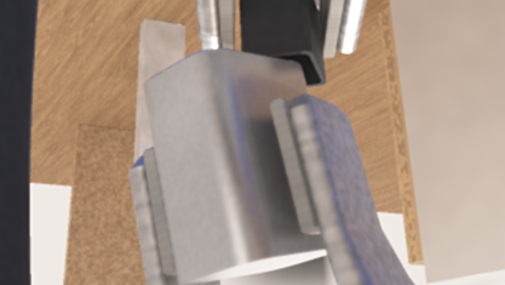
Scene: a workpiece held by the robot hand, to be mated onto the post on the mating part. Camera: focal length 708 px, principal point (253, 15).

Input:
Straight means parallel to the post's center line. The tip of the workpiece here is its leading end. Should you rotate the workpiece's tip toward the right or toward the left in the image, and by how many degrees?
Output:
Toward the right, 10°
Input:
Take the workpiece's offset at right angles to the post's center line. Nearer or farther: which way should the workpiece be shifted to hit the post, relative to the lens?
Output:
Farther
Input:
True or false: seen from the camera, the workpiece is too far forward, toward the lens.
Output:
True
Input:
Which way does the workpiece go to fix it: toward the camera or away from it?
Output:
Away from the camera, 7 mm.
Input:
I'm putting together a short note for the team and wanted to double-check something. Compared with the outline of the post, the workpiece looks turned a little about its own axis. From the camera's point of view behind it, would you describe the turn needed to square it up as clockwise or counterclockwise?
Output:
Clockwise
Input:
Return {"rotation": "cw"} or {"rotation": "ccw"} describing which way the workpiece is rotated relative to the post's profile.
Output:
{"rotation": "ccw"}
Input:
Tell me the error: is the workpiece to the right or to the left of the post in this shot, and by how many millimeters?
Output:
To the left, 10 millimeters
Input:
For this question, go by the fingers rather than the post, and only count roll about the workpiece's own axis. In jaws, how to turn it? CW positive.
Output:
+13°
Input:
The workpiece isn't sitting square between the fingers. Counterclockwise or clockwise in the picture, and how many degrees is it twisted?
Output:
Counterclockwise, 13°
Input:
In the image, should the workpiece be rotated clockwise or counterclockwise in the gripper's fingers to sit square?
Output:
clockwise
